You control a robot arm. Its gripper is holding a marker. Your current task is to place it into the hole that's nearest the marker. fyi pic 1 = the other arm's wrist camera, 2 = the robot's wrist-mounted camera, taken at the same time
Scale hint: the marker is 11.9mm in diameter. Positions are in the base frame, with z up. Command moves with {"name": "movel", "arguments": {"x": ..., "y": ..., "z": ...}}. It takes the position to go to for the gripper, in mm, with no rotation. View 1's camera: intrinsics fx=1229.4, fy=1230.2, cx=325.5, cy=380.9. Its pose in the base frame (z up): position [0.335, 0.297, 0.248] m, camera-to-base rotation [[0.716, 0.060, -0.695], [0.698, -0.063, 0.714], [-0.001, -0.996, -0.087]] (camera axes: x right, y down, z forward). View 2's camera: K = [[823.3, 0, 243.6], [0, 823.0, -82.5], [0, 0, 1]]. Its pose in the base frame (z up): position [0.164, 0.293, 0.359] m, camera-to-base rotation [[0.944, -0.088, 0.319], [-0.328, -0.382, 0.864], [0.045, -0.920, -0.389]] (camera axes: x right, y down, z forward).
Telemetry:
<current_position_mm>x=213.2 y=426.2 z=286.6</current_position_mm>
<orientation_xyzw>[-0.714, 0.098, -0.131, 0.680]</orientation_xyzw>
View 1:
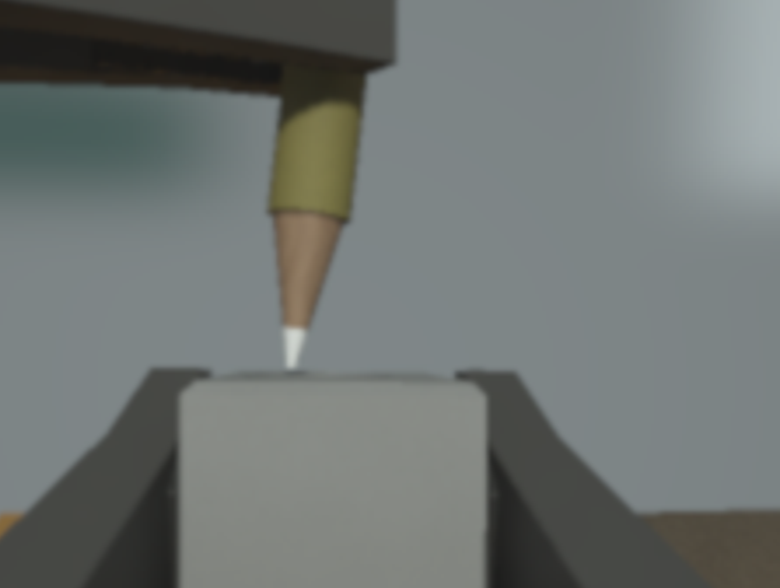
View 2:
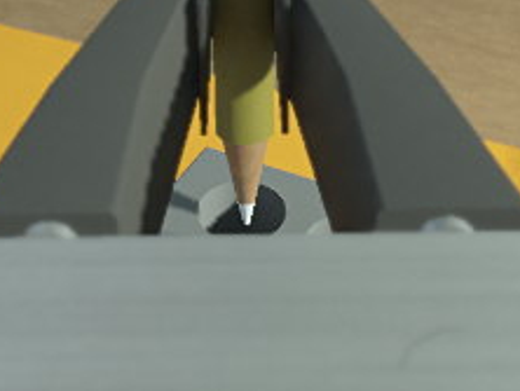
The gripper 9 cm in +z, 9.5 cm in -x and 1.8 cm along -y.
{"name": "movel", "arguments": {"x": 118.2, "y": 408.2, "z": 376.6}}
